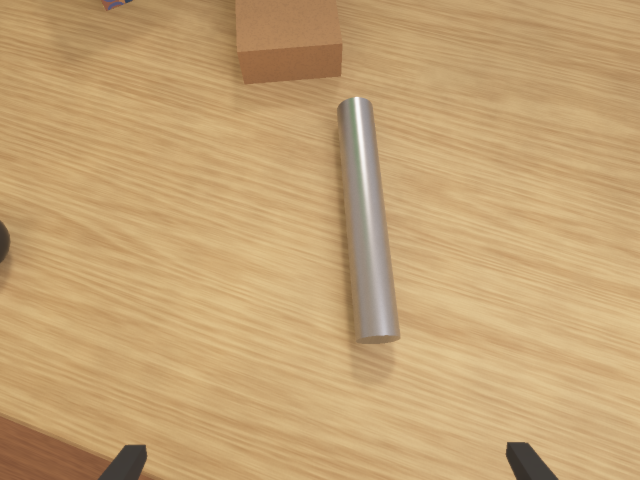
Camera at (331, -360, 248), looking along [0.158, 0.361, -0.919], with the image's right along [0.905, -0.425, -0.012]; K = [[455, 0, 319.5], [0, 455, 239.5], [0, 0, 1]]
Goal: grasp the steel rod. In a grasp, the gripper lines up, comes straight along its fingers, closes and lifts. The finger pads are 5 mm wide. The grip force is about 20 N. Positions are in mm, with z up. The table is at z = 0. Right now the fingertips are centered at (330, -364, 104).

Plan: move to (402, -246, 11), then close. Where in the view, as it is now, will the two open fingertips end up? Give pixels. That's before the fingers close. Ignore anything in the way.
(263, 191) and (438, 190)

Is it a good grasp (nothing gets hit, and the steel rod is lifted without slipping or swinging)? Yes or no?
Yes
